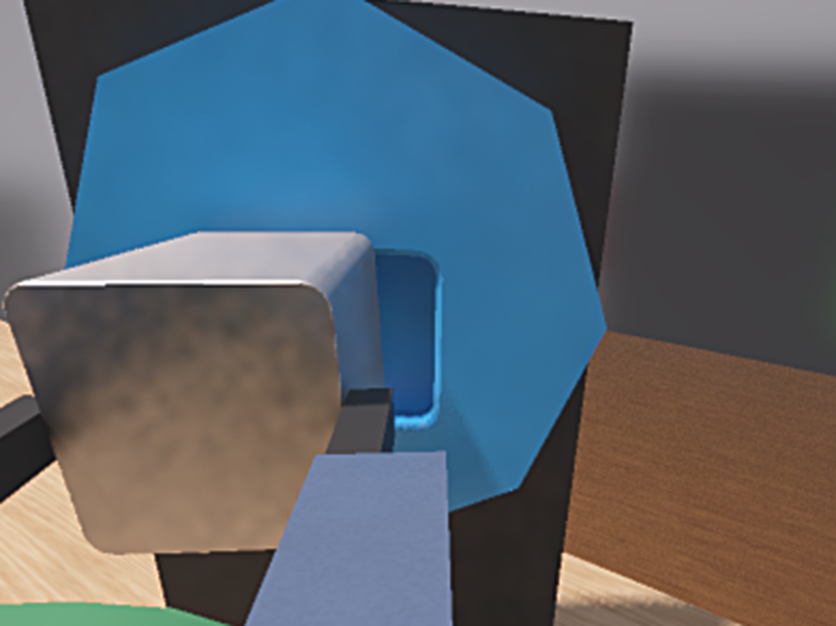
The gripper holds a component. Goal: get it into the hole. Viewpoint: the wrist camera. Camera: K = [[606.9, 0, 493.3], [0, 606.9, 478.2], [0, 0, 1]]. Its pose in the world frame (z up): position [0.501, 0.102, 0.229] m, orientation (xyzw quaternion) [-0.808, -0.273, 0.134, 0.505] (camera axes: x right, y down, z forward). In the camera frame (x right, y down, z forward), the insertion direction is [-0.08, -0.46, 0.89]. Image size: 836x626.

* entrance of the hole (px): [348, 343]
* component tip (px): [291, 326]
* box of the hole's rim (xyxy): [249, 248, 436, 425]
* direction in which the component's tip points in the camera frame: [-0.08, -0.46, 0.89]
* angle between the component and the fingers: 0 deg
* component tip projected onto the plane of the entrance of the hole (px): [295, 322]
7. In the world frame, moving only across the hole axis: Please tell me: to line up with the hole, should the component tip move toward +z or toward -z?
-z
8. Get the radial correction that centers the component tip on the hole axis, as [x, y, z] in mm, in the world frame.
[13.4, 11.3, -6.7]
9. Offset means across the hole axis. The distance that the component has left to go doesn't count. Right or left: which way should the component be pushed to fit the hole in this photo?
It should be pushed to the right.
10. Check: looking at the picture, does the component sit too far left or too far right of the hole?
Too far left
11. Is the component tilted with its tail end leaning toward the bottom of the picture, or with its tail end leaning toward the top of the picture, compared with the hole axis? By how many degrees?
0 deg
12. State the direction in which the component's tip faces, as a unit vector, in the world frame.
[-0.64, 0.76, 0.00]
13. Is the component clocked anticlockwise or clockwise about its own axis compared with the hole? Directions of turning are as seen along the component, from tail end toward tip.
anticlockwise
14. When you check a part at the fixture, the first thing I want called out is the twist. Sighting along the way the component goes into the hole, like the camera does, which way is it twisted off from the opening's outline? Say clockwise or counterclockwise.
counterclockwise
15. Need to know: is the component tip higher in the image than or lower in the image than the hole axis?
higher
